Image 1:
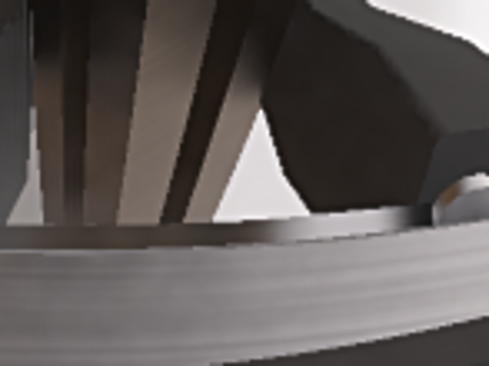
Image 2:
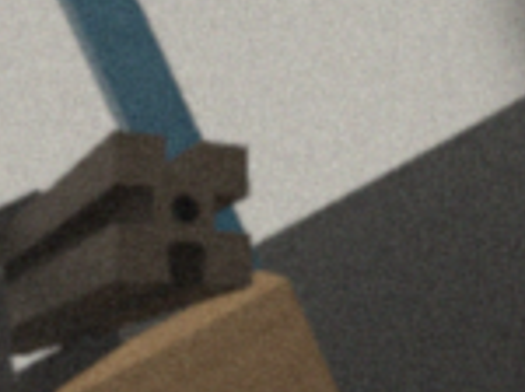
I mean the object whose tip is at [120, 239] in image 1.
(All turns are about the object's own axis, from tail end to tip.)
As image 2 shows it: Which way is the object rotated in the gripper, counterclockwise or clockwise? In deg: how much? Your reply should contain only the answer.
32 deg clockwise
